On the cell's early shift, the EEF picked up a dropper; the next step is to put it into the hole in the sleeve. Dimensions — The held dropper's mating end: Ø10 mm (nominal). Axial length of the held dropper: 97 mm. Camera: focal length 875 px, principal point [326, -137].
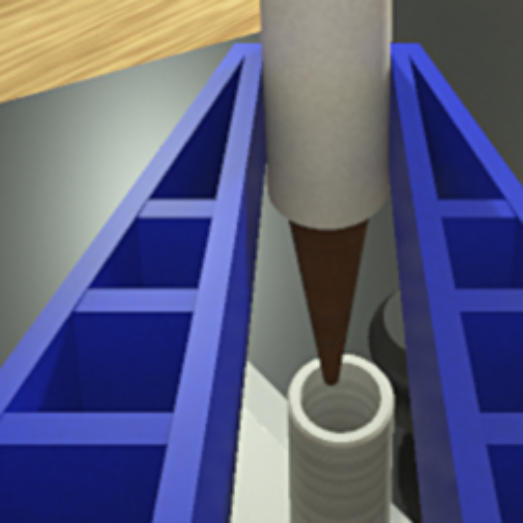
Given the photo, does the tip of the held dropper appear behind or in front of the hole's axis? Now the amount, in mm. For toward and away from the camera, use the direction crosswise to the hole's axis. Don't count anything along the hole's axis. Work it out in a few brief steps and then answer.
Bottom at [331, 378], hole at [340, 395]
Gap along the axis ≈ 6.4 mm
Pushed straight in, it lands at [331, 419]
Its miss has a component of 23.7 px toward the viewer
Scale that way ≈ 7.13 px/mm
Offset = 23.7 / 7.13 = 3.3 mm
Answer: 3.3 mm in front

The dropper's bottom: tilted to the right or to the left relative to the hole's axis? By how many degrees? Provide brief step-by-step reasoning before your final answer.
Bottom at [331, 378]
30 mm back along its center line: [327, 172]
If it were straight, that would be at [331, 165]
The difference has a component of 3.5 px to the left
At about 9.09 px/mm, that's 3.5 / 9.09 = 0.4 mm
Its rear end leans asin(0.4 / 30) = 1° that way, so its bottom points to the right
Answer: 1° right

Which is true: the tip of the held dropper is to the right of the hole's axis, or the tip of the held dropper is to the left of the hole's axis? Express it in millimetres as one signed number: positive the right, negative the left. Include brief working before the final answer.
Bottom at [331, 378], hole at [340, 395]
Gap along the axis ≈ 6.4 mm
Pushed straight in, it lands at [331, 419]
Its miss has a component of 9.3 px to the left
Scale that way ≈ 8.03 px/mm
Offset = 9.3 / 8.03 = 1.2 mm
Answer: -1.2

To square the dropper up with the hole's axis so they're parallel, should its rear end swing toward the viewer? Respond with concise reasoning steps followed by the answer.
Bottom at [331, 378]
30 mm back along its center line: [327, 172]
If it were straight, that would be at [331, 165]
The difference has a component of 6.0 px toward the viewer
At about 5.69 px/mm, that's 6.0 / 5.69 = 1.1 mm
Its rear end leans asin(1.1 / 30) = 2° that way, so its bottom points away from the viewer
Answer: no
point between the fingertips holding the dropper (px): [326, 98]
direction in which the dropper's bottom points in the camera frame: [0.01, 0.95, 0.33]
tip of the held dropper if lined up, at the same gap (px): [340, 356]
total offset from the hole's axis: 3.5 mm
